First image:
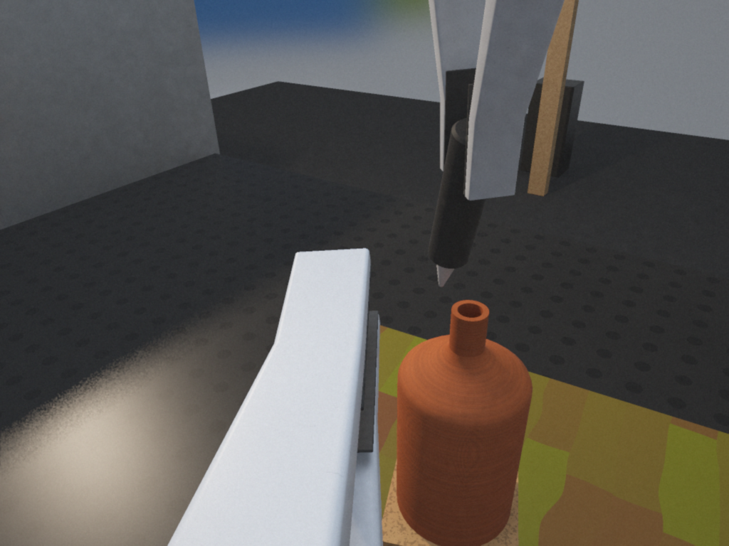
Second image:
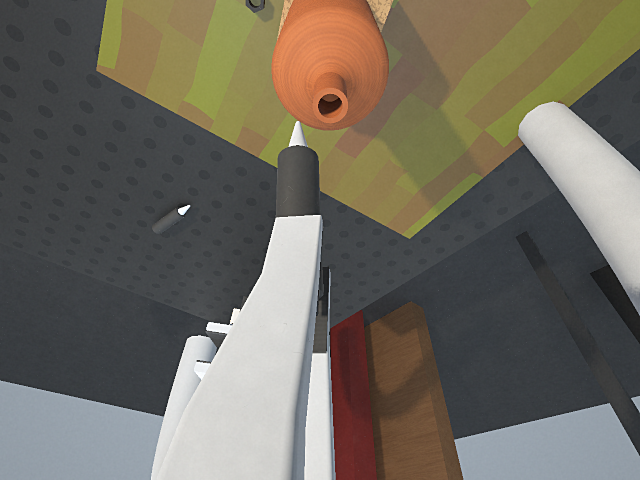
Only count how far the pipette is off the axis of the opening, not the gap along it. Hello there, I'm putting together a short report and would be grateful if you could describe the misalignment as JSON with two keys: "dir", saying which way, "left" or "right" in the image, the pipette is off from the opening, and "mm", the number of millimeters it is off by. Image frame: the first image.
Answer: {"dir": "left", "mm": 13.4}
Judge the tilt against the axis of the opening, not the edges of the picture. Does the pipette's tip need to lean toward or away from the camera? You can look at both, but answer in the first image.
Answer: It needs to lean toward the camera.
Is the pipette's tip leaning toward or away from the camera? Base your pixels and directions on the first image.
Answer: It's leaning away from the camera.
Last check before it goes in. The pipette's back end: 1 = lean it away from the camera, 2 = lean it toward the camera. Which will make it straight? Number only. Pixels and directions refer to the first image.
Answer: 1
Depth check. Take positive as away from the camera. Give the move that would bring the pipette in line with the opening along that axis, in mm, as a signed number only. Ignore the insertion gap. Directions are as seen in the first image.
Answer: +4.4
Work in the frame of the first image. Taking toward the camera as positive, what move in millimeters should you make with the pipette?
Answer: -4.4 mm
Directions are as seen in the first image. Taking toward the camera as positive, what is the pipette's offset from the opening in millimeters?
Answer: 4.4 mm
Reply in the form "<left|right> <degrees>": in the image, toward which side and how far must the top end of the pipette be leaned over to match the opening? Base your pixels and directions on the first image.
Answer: left 7.1
